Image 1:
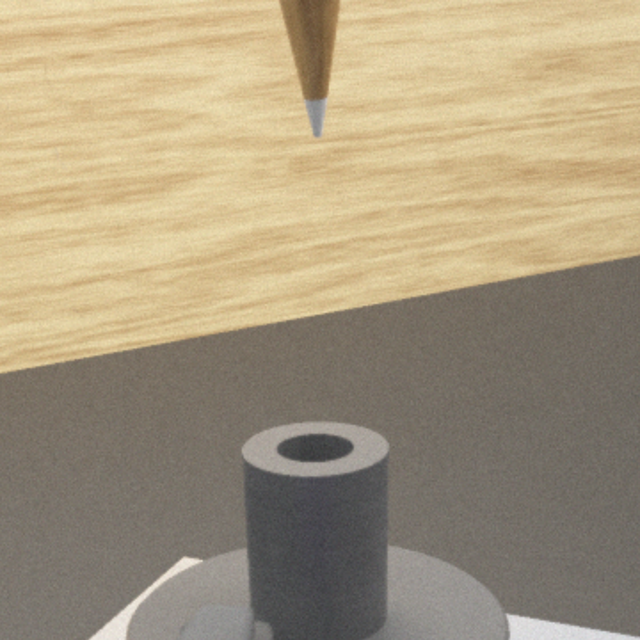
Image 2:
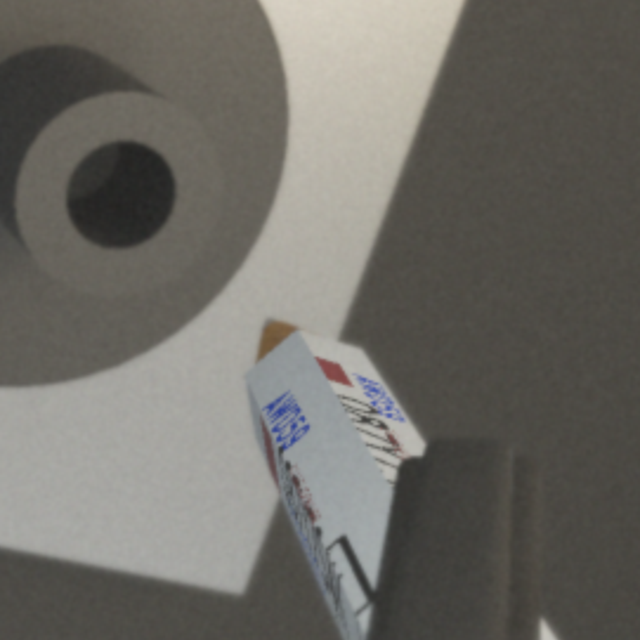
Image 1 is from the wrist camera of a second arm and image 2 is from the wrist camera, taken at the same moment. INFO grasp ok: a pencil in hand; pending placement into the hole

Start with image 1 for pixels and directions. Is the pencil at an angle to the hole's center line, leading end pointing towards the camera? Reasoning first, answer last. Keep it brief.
If it were straight, the pencil would be seen about 81° from end-on
It's seen about 71° from end-on
Its tail end leans 81 - 71 = 10° towards the camera, so its leading end points away from the camera
Answer: no
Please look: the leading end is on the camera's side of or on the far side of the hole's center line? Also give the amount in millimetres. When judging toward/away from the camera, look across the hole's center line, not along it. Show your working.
Image 1: leading end at (317, 136), hole at (315, 447)
Image 2: leading end at (270, 323), hole at (121, 195)
Let g be the gap along the axis, d the offset away from image 1's camera, and s the offset to the right in image 1
s ≈ 1.2 mm
In image 1 it looks 39.1 mm out along the axis: 0.93 g + 0.36 d = 39.1
In image 2 it looks 0.0 mm across the axis (down is positive): -0.73 d + 0.69 s = 0.0
Solving: g = 41.6 mm, d = 1.1 mm
Answer: far side, 1.1 mm
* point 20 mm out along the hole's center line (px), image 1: (312, 308)
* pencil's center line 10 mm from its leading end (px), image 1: (313, 52)
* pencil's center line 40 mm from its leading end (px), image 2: (360, 488)
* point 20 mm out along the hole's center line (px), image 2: (180, 245)
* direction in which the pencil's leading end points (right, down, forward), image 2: [-0.27, -0.19, 0.94]
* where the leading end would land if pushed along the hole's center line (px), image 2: (133, 205)
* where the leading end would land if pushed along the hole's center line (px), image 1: (323, 444)
